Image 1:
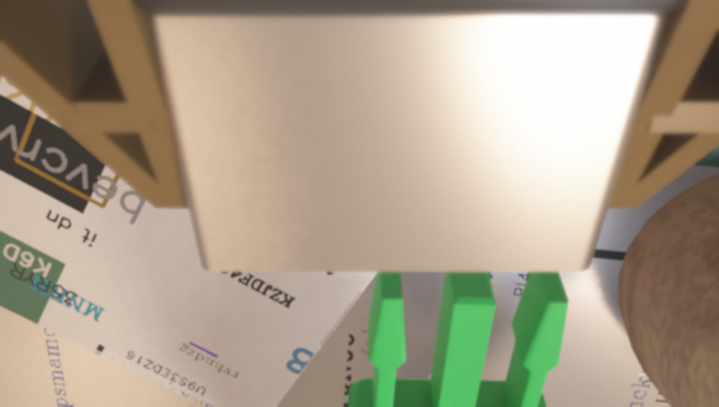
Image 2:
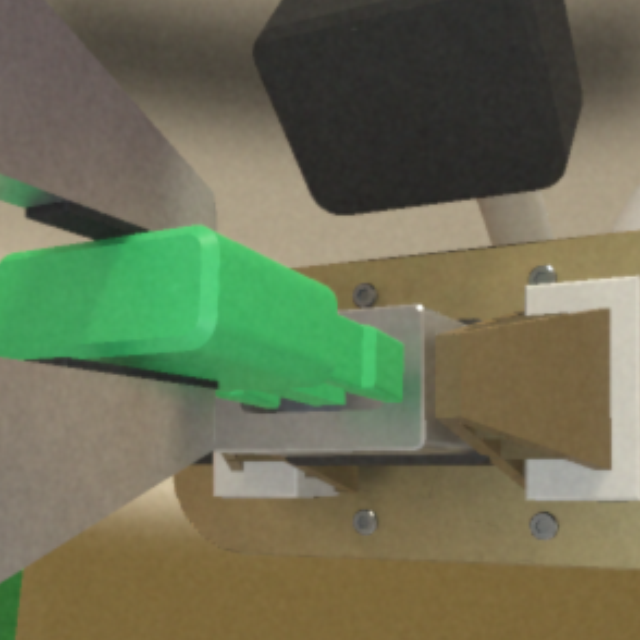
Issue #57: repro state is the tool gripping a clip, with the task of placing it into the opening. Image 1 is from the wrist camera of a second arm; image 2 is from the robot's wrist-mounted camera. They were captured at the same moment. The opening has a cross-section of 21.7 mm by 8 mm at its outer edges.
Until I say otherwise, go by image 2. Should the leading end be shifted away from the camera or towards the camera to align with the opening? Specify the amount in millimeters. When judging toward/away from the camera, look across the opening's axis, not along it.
Away, 8 mm
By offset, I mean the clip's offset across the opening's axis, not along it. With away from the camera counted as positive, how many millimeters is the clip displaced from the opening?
-8 mm
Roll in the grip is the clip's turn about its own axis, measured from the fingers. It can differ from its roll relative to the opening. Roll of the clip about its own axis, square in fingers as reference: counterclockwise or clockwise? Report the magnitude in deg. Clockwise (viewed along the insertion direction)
0°
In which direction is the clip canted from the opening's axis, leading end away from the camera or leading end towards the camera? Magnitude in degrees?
Towards, 2°
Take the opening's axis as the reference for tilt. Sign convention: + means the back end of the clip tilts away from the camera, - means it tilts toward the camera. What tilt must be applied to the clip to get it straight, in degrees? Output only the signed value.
-2
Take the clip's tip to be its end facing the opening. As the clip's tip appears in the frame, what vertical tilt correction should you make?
Tip tilted up
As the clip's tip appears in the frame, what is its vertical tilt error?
Tip tilted down
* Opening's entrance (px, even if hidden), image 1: x=392, y=202
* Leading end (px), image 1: x=471, y=277
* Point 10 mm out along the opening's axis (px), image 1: x=389, y=278
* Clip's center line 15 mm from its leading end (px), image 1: x=455, y=373
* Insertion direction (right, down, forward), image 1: [0.00, -0.77, -0.64]
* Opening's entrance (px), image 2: x=310, y=381
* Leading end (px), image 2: x=331, y=376
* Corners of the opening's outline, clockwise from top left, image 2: x=240, y=356, x=385, y=347, x=385, y=409, x=240, y=414
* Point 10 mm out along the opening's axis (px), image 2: x=272, y=375
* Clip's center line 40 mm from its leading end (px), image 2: x=110, y=303
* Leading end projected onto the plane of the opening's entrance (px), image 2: x=368, y=383
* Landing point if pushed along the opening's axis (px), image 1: x=483, y=198
